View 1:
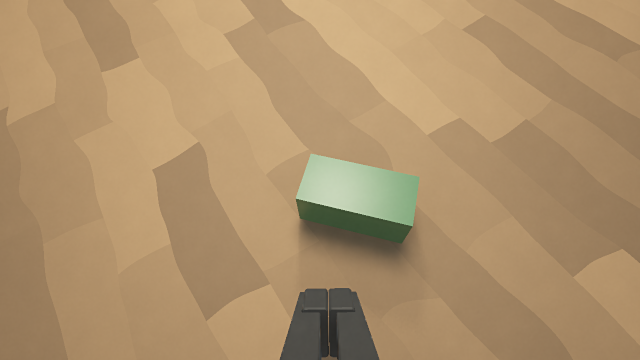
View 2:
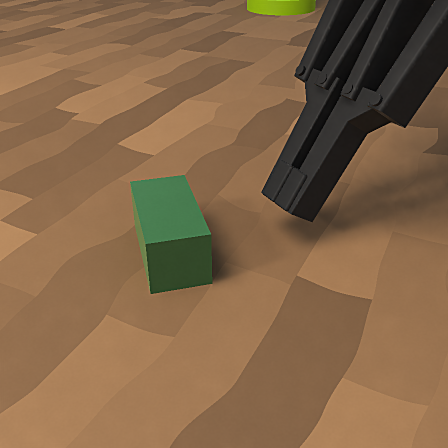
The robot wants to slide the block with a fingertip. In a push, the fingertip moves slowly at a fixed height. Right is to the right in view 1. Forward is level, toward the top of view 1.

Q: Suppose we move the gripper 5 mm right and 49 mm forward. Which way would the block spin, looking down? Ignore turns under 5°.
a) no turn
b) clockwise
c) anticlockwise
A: b

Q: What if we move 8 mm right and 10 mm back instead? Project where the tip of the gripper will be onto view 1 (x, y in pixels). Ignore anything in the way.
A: [349, 336]

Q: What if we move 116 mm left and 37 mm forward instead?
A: [73, 222]
